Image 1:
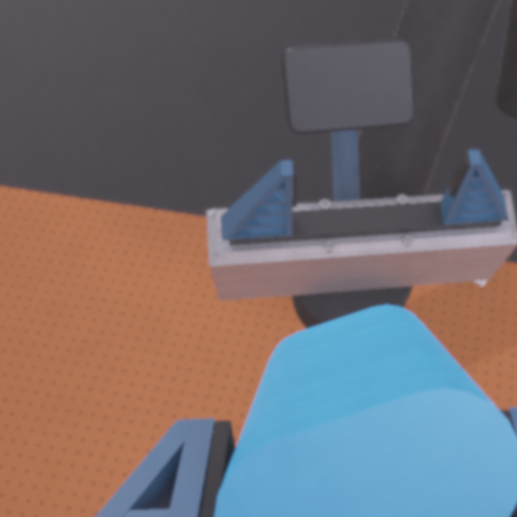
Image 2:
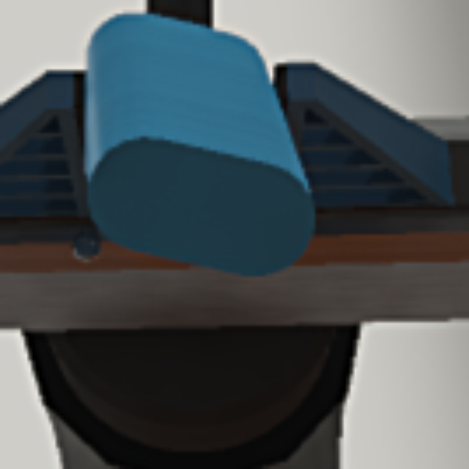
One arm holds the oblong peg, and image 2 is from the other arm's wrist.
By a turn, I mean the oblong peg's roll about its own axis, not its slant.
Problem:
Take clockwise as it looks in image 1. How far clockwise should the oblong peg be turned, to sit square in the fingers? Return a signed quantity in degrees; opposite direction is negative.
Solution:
16.2
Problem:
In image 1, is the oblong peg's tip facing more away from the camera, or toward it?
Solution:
Away
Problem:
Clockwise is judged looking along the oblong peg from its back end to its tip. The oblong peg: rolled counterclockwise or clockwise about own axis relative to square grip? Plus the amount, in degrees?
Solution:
16.2° counterclockwise
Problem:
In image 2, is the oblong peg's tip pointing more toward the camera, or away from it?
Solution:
Toward
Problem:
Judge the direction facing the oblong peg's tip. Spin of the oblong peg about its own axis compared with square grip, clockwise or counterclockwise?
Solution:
Clockwise
